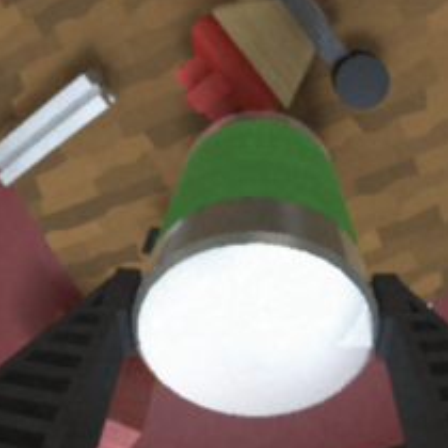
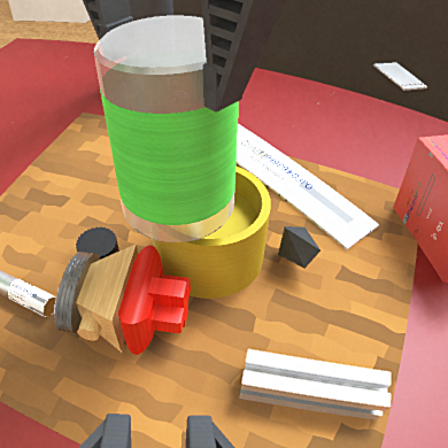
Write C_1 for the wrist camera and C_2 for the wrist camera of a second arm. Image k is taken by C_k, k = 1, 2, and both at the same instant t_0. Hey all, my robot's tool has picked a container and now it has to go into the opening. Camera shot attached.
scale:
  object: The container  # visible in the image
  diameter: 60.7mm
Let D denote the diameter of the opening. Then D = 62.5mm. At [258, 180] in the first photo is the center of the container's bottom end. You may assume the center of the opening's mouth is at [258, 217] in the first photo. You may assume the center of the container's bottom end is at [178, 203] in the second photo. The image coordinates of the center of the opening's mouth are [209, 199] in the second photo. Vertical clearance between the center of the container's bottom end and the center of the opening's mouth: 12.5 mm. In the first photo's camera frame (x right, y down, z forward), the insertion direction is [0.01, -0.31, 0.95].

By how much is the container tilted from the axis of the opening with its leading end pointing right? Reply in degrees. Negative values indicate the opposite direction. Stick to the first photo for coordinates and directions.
0
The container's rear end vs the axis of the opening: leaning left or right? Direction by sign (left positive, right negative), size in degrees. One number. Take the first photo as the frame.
0
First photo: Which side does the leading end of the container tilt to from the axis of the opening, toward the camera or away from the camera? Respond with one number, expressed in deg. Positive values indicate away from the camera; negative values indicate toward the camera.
0
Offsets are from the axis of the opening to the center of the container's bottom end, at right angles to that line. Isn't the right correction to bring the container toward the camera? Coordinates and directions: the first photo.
No
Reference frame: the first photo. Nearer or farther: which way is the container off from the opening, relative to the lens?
Nearer
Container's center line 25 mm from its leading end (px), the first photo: [257, 209]
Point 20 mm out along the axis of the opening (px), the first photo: [257, 240]
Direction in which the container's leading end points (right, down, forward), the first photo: [0.01, -0.31, 0.95]
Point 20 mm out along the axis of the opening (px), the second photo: [209, 173]
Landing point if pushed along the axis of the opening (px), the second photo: [179, 219]
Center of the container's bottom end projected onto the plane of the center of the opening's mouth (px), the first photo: [258, 168]
